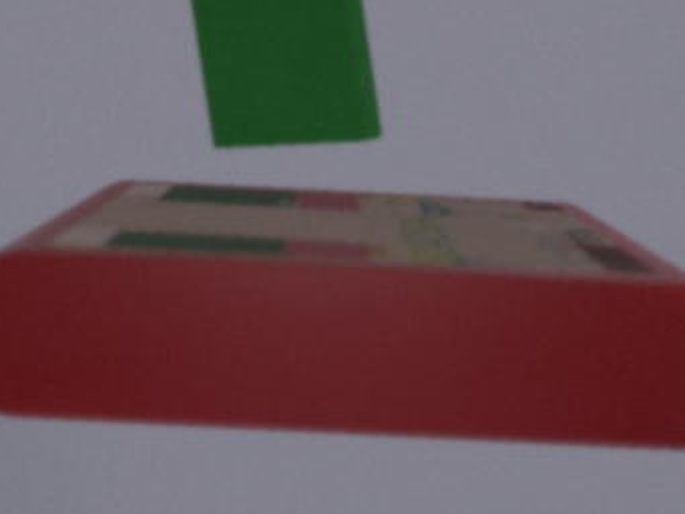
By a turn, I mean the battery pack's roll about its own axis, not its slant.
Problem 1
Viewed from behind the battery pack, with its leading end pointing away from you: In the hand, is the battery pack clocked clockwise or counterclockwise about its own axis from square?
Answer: clockwise

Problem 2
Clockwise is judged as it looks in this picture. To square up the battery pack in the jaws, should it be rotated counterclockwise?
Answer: yes

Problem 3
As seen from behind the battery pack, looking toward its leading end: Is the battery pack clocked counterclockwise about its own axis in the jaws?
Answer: no

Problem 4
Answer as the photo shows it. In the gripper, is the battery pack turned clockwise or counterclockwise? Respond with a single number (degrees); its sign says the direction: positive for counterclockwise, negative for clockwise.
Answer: -6
